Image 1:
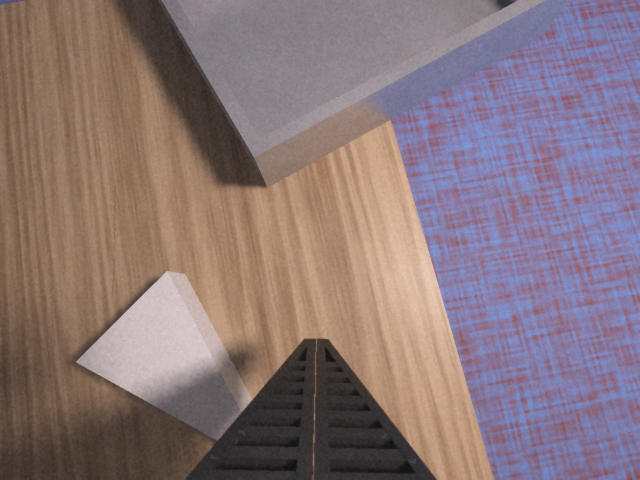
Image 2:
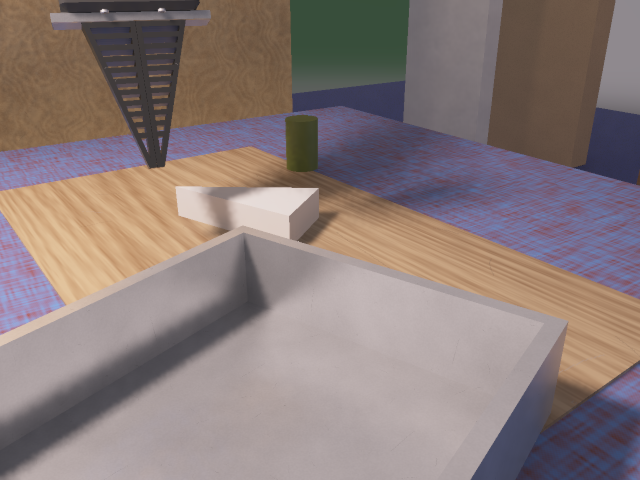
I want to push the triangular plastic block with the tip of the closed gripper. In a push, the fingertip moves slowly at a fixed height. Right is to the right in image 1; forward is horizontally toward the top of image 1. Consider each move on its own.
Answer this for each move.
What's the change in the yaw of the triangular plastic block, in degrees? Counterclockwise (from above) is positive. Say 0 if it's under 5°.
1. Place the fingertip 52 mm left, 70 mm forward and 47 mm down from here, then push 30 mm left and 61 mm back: 28
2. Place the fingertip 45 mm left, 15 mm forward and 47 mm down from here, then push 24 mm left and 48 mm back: -39
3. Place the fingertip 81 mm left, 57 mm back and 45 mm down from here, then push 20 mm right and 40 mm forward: 27
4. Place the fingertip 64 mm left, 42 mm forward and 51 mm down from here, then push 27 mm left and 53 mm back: 50
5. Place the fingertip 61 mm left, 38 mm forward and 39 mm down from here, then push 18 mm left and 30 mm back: 23
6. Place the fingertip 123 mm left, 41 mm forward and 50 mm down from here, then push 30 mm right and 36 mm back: 0
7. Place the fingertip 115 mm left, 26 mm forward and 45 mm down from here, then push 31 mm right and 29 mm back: 0
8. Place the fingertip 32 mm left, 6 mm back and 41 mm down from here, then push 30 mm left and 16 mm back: -26
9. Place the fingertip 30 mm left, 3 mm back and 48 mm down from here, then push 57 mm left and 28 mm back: -56
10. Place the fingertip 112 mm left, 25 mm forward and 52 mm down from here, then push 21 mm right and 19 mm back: 0
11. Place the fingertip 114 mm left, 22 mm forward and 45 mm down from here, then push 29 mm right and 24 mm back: 0
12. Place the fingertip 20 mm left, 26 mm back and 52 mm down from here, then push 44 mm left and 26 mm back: -41
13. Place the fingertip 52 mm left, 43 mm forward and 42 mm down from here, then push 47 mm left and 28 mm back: 36
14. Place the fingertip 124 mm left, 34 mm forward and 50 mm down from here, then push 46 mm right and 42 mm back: 0
